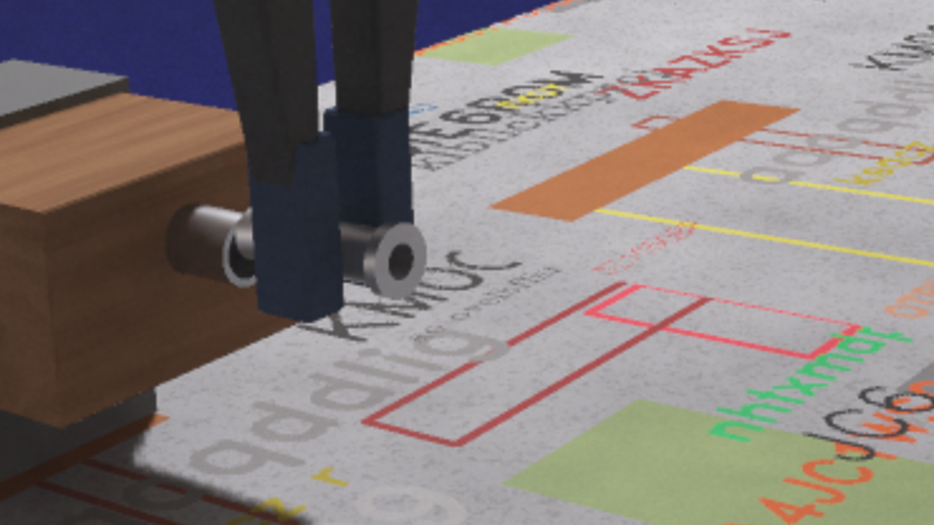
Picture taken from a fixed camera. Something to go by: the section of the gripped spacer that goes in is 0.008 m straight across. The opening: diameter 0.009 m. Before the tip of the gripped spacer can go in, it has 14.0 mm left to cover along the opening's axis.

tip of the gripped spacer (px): (255, 232)
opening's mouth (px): (247, 251)
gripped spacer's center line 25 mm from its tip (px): (381, 257)
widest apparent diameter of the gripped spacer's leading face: 54 px
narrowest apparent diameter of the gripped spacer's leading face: 38 px
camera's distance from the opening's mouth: 33.6 cm
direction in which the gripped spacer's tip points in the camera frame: [-0.69, -0.15, 0.71]
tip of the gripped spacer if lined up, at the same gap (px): (315, 266)
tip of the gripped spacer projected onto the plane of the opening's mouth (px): (187, 218)
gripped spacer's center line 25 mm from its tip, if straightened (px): (387, 260)
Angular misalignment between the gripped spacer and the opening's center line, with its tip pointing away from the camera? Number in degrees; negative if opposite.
3
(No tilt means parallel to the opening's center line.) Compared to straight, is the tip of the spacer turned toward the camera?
No
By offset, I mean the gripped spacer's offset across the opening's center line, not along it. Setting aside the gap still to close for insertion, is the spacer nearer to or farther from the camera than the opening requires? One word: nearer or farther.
nearer
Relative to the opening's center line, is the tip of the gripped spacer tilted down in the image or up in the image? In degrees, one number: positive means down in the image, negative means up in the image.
1
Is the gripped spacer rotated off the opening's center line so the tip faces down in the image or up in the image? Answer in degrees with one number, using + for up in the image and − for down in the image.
-1
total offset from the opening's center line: 15.5 mm
